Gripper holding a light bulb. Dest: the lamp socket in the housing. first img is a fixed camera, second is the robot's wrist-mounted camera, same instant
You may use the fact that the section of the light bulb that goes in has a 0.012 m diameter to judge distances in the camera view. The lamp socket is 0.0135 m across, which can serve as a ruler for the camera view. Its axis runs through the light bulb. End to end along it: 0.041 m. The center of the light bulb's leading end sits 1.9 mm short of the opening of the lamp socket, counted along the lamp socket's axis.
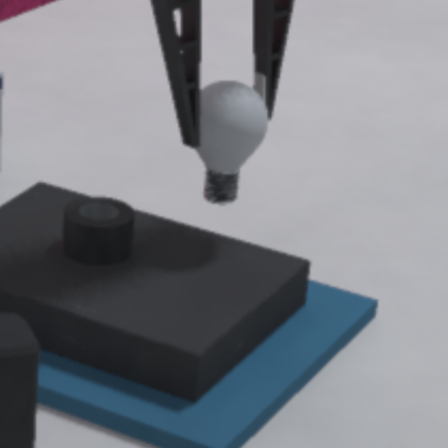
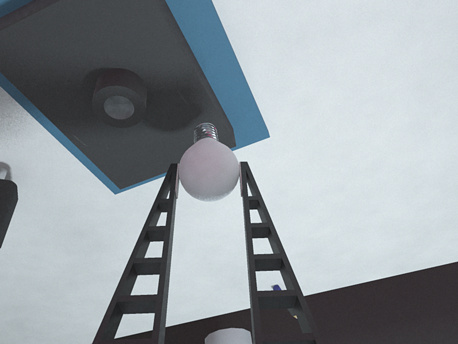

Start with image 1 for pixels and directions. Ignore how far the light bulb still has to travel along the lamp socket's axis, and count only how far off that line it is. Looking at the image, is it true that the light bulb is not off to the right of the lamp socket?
No

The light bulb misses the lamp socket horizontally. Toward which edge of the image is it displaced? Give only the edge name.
right

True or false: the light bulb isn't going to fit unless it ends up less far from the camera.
True

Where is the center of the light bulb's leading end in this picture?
[220, 197]

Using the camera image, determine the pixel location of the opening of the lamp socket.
[99, 211]

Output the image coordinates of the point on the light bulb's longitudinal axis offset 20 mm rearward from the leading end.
[224, 143]

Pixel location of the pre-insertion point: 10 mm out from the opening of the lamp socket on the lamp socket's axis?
[100, 184]

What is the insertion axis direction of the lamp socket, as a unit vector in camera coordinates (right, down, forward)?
[-0.01, 0.87, 0.50]

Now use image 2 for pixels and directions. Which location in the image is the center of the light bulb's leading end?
[205, 131]

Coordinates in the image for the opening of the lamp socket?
[119, 107]

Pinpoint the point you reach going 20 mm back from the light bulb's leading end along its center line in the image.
[208, 159]

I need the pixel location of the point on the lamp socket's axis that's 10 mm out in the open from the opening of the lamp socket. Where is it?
[117, 121]

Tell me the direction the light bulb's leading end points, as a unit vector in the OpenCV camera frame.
[-0.11, -0.72, 0.69]

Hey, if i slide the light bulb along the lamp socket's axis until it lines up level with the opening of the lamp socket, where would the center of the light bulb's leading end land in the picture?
[204, 128]

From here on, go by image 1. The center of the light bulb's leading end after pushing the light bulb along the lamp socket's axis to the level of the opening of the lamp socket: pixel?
[219, 203]
